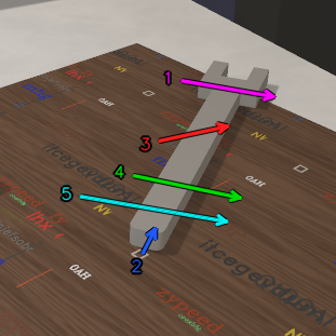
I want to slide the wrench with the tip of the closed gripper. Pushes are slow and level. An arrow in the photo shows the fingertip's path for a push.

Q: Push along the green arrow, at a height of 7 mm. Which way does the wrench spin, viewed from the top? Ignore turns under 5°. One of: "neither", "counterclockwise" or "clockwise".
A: counterclockwise
